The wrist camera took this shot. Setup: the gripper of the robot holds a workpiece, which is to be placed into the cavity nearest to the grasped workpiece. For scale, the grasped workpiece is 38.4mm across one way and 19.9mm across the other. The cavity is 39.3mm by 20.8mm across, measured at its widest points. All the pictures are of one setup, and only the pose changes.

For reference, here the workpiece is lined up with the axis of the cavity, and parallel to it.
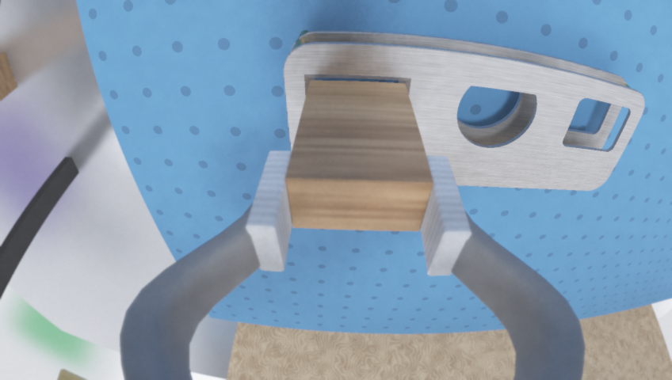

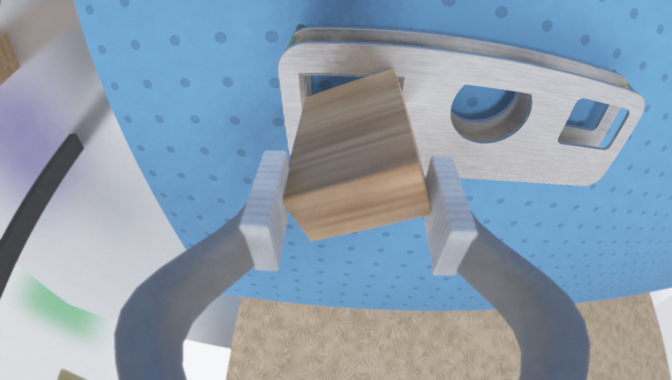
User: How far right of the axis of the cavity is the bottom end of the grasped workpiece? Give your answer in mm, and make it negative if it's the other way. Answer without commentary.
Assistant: +3
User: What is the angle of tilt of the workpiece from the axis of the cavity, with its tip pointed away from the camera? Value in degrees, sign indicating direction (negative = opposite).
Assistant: +5.4
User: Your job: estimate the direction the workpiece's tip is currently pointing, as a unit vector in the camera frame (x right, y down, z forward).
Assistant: [0.04, -0.69, 0.72]
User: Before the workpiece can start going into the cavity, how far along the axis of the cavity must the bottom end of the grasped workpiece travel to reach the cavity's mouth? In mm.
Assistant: 3 mm

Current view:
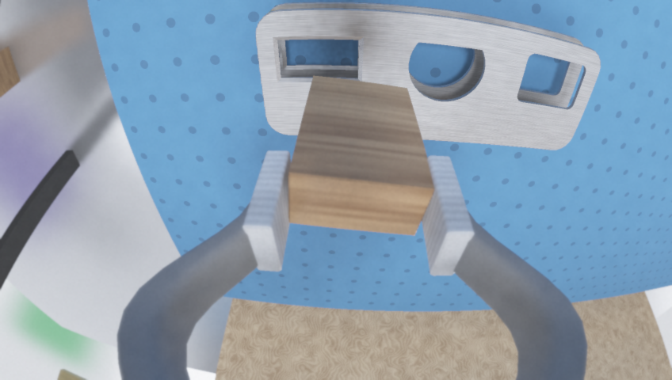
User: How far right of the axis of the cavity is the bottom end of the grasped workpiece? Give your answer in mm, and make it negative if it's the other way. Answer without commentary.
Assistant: +20
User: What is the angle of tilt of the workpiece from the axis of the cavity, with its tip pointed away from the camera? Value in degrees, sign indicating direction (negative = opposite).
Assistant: 0.0
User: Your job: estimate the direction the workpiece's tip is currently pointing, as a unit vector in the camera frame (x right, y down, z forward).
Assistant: [0.05, -0.69, 0.72]
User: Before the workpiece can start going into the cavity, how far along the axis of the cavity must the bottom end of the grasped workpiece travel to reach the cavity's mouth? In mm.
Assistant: 29 mm

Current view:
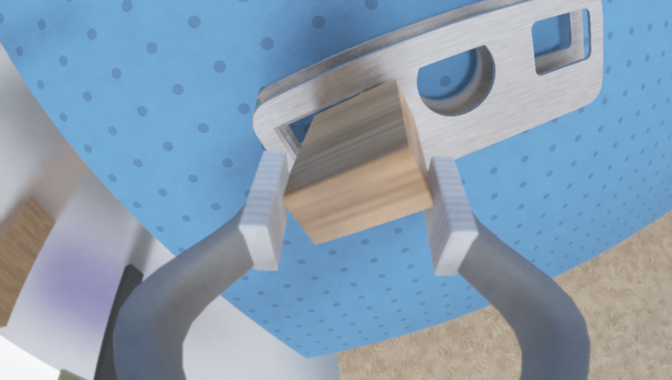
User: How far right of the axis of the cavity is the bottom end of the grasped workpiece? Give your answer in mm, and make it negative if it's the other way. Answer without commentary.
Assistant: +17
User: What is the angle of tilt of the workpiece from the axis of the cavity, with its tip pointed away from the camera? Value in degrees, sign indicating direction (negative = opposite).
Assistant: +8.0
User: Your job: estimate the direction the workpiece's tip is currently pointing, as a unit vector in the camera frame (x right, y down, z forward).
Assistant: [0.11, -0.58, 0.81]
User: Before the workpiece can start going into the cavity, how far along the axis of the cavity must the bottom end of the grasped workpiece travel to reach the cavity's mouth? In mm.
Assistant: 5 mm

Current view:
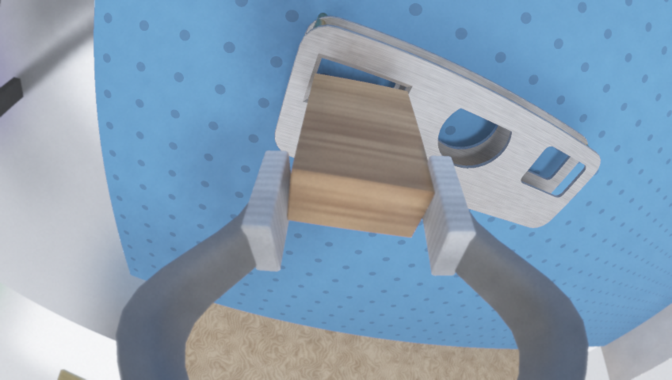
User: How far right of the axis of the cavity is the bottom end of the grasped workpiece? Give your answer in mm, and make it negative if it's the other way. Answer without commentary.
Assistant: 0
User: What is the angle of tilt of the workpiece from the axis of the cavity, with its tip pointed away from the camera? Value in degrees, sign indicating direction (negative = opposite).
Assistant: 0.0
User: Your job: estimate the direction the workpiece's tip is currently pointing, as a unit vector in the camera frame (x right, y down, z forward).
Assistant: [0.04, -0.69, 0.72]
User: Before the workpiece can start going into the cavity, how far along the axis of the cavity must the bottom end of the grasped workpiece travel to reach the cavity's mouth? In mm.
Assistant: 9 mm
